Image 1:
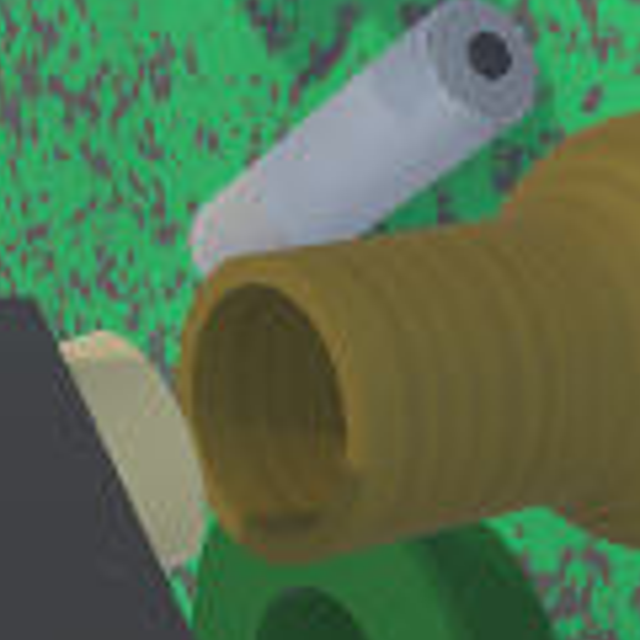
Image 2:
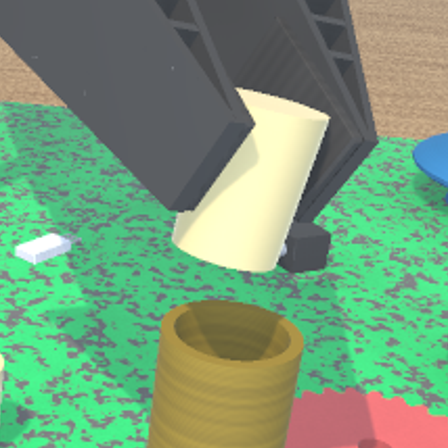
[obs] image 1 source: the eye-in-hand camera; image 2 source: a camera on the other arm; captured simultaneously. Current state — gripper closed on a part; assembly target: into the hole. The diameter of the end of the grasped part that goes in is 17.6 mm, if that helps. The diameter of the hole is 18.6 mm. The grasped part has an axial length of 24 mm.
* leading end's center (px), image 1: (137, 449)
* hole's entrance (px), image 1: (264, 412)
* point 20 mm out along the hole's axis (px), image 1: (23, 459)
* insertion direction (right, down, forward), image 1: [0.86, -0.20, 0.46]
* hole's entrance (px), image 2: (231, 331)
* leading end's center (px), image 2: (223, 251)
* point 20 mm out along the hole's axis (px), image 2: (249, 216)
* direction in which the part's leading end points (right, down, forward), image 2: [-0.22, 0.92, 0.33]
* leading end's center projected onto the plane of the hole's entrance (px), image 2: (213, 324)
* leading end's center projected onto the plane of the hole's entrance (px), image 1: (293, 417)
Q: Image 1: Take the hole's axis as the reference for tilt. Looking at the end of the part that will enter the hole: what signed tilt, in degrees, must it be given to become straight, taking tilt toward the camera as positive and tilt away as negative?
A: -6°
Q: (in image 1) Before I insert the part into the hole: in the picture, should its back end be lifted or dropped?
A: Lifted
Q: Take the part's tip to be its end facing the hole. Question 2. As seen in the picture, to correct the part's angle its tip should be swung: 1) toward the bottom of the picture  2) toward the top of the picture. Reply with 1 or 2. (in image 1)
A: 1
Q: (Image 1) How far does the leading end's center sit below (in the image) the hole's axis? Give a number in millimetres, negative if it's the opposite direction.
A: 0.8
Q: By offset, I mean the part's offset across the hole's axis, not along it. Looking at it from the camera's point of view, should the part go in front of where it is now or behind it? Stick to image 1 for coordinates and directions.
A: behind
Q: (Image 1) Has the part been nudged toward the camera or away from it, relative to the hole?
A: Toward it
